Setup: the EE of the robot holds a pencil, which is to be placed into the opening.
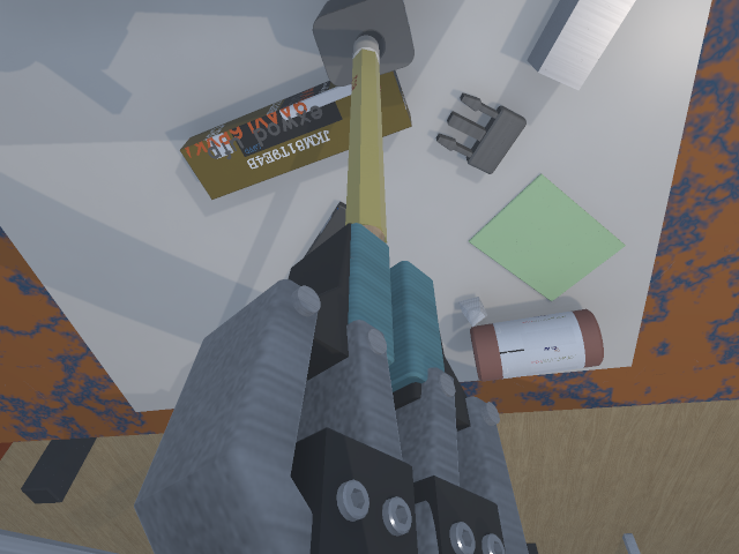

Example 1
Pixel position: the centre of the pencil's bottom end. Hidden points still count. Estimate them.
(366, 47)
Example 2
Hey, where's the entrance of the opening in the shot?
(370, 46)
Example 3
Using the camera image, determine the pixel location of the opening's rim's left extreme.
(356, 45)
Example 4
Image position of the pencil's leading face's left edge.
(355, 47)
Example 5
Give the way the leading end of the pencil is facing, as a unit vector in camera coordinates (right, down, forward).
[0.00, -0.72, 0.69]
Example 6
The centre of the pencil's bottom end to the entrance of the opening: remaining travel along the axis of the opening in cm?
Can't tell exactly from nearly end-on: about 0 to 2.2 cm. A look from the side would help.
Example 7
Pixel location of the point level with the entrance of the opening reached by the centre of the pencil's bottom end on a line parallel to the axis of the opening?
(366, 45)
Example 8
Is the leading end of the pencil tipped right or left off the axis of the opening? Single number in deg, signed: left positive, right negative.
2
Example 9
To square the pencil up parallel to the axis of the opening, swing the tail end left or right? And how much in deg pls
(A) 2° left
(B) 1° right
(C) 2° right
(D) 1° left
A
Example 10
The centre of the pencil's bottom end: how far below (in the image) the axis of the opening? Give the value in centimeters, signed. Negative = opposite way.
0.0
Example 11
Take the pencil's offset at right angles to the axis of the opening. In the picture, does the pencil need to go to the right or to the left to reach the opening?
It needs to go to the right.
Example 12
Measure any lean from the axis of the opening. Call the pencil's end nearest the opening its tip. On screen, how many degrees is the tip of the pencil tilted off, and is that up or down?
9°, up
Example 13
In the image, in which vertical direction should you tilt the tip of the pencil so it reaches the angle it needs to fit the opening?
Down
